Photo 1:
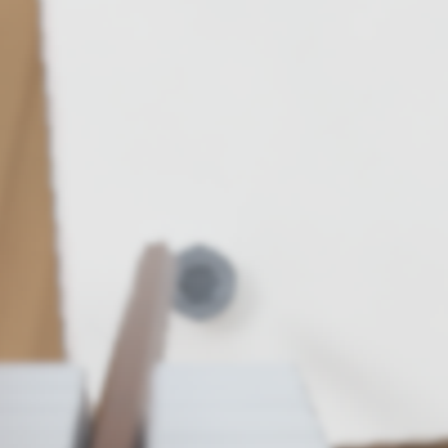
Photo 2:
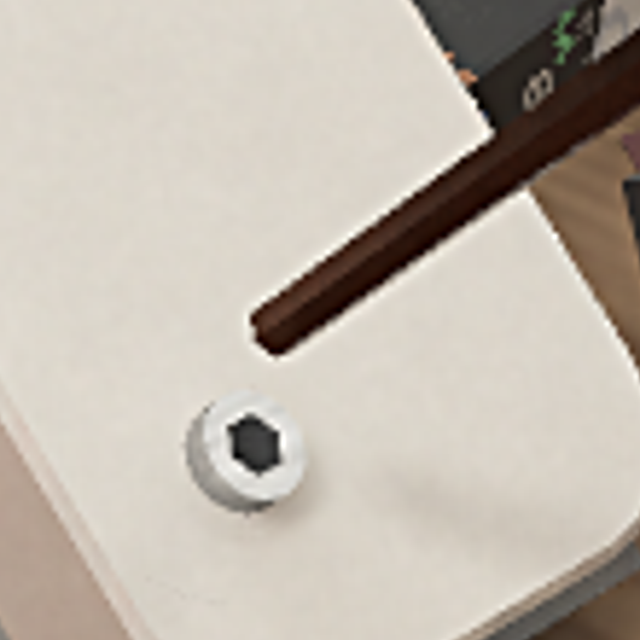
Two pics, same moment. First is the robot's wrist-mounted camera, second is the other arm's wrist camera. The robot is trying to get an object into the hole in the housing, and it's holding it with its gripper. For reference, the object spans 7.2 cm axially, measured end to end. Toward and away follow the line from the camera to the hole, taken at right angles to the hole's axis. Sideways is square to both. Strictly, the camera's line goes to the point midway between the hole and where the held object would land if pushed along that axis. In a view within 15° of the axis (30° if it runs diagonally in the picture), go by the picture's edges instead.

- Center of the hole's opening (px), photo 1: (199, 284)
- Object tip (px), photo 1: (156, 258)
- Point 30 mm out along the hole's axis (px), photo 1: (195, 359)
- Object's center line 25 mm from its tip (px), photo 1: (144, 323)
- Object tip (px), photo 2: (272, 332)
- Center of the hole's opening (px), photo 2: (254, 444)
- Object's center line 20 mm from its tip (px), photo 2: (474, 186)
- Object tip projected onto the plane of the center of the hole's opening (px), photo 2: (179, 403)
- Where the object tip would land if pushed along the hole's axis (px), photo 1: (161, 239)
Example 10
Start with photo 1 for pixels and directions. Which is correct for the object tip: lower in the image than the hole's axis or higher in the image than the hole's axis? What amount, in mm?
Higher, 4 mm
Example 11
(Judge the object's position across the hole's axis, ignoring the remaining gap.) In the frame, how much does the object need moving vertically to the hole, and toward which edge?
4 mm, toward the bottom edge
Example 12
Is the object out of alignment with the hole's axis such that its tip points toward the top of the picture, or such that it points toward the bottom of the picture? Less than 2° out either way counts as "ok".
ok
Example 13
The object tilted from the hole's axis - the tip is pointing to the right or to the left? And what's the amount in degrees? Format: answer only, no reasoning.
0°
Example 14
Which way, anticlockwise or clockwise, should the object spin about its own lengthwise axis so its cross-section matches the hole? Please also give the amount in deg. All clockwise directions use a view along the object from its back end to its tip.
Unclear from this view: somewhere between 8° clockwise and 20° anticlockwise. I'd look again from closer, or from another side.
